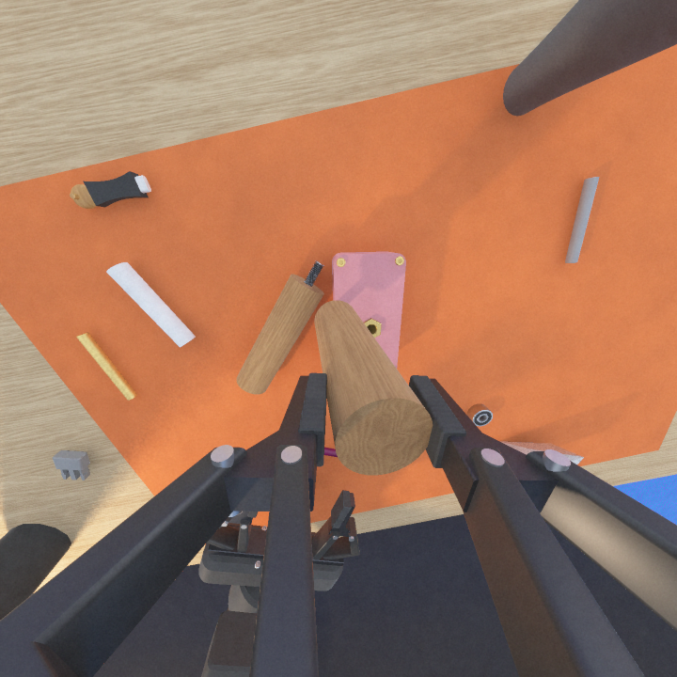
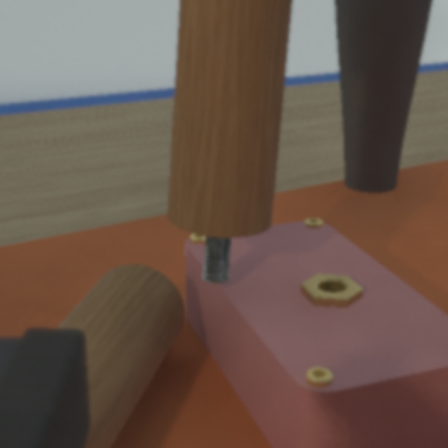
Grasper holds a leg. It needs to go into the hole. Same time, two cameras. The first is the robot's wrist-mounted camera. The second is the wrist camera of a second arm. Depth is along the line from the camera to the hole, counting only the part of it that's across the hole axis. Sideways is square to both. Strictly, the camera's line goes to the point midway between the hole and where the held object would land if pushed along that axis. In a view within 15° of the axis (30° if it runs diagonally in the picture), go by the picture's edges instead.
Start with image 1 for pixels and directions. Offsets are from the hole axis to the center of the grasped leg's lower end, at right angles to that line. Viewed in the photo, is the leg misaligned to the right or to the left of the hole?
Left
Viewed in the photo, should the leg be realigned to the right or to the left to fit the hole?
Right
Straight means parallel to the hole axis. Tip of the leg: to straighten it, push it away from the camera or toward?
Away
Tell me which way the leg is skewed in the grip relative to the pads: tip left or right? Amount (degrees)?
left, 7.3°
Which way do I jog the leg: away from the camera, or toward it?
away
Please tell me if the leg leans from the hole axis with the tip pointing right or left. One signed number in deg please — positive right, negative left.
-3.7
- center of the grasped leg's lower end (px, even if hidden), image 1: (332, 313)
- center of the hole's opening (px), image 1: (371, 329)
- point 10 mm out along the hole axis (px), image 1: (374, 334)
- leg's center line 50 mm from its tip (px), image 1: (343, 338)
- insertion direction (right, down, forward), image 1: [-0.07, -0.38, 0.92]
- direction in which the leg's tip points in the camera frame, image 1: [-0.14, -0.39, 0.91]
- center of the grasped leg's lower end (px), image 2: (215, 278)
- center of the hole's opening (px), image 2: (331, 285)
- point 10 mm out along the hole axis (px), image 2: (333, 254)
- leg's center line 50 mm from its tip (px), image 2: (227, 113)
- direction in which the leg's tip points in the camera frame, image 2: [-0.09, 0.94, 0.33]
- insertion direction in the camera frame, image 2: [-0.02, 0.94, 0.35]
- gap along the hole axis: 0.4 mm
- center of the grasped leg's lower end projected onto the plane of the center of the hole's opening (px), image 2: (215, 280)
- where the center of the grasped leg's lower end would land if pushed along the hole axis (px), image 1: (332, 313)
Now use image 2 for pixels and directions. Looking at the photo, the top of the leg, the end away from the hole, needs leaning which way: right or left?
left
